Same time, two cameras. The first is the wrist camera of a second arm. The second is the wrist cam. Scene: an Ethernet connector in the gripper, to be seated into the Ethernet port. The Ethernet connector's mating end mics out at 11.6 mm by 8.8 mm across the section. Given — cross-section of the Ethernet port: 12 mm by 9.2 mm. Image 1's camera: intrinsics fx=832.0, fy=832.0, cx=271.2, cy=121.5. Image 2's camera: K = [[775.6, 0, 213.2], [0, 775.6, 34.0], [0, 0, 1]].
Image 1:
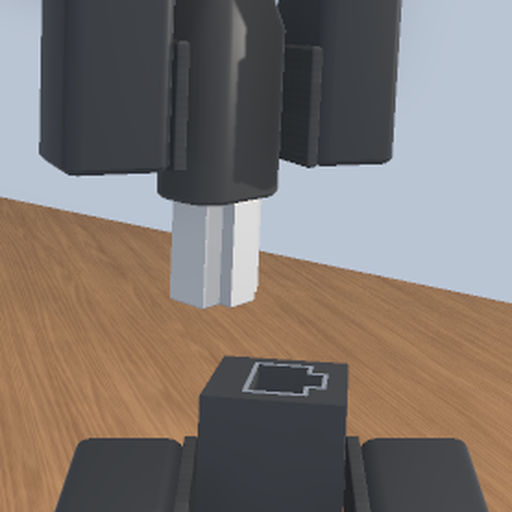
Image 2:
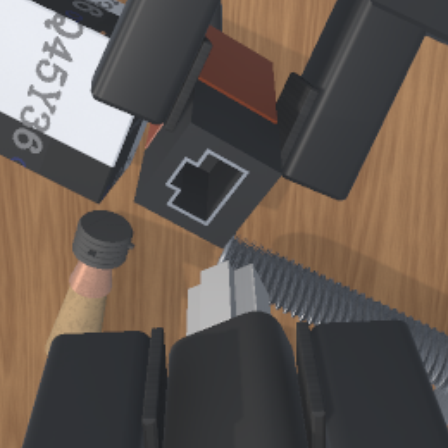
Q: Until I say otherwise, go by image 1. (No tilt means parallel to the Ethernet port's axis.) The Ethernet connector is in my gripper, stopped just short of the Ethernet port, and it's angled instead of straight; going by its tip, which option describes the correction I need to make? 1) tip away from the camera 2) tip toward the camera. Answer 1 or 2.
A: 2

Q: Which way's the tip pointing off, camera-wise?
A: Away from the camera.

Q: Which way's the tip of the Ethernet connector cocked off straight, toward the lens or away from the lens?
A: Away

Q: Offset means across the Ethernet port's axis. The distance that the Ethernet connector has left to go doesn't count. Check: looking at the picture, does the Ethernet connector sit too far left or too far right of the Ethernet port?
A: Too far left

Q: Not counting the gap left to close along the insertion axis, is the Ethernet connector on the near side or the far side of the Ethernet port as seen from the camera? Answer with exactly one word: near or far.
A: far

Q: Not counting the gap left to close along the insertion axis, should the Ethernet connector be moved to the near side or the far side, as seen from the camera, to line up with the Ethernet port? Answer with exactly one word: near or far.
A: near
